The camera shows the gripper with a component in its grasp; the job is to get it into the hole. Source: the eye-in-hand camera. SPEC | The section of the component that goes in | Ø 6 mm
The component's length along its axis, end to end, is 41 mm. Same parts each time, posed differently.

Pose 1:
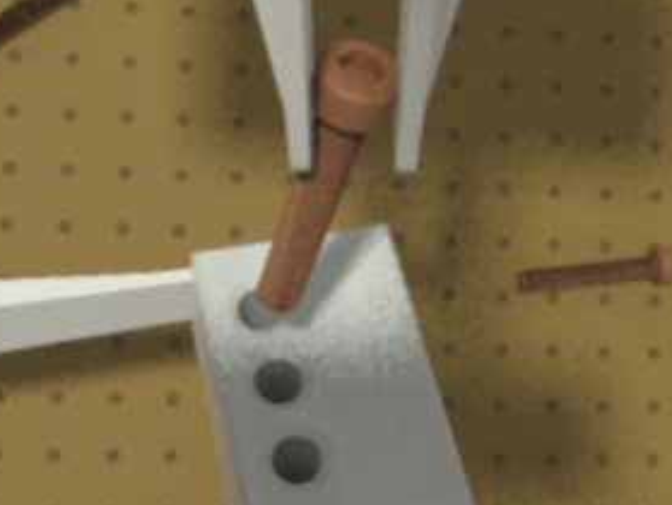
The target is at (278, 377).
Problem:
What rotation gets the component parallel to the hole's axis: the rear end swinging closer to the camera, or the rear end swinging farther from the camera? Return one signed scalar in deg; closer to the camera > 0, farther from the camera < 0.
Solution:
7
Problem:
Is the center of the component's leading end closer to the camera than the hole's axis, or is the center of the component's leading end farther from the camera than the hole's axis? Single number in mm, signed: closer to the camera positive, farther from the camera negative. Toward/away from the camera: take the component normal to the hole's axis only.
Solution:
-1.9
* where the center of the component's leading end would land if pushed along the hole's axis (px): (270, 363)
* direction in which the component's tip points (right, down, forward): [-0.25, 0.62, 0.74]

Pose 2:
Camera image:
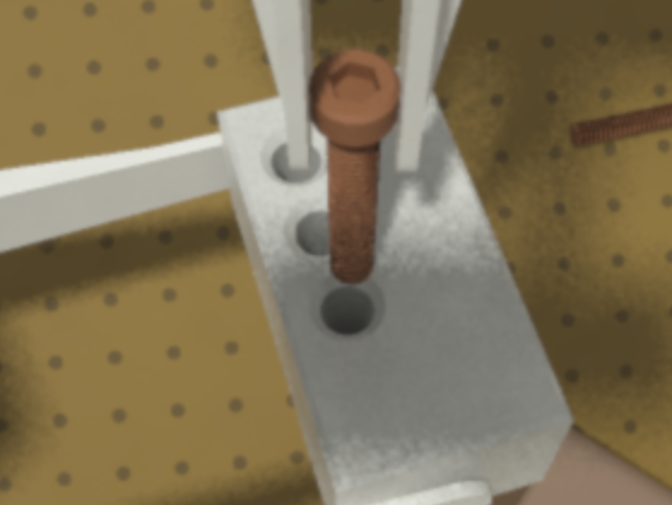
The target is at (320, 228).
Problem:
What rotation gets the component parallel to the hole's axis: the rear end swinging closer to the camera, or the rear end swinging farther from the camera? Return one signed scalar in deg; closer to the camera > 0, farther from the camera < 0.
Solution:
0
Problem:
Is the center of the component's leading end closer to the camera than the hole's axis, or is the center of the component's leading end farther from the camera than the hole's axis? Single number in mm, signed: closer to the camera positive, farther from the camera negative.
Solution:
5.8
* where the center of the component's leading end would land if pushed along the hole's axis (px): (351, 266)
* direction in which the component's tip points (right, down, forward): [0.00, 0.49, 0.87]

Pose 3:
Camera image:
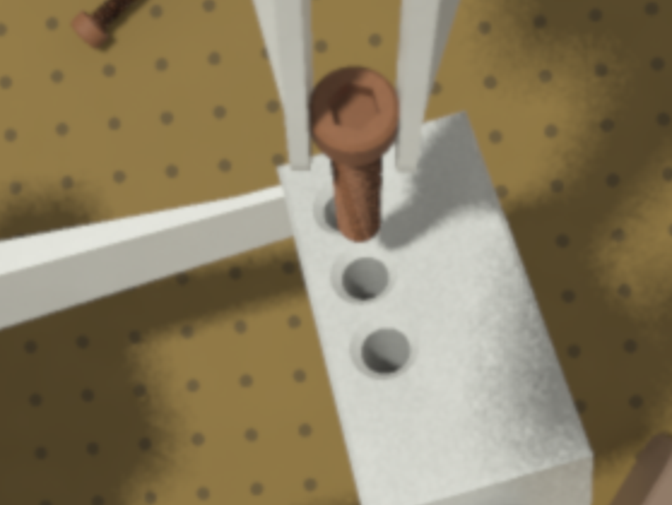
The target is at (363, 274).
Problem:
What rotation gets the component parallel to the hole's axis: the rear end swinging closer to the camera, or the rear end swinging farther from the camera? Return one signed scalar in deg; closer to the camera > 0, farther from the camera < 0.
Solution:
-15
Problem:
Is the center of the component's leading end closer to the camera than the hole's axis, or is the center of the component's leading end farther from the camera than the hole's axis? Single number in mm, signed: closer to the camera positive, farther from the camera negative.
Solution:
0.6
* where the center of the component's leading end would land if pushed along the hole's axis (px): (376, 273)
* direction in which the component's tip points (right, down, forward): [0.03, 0.29, 0.96]
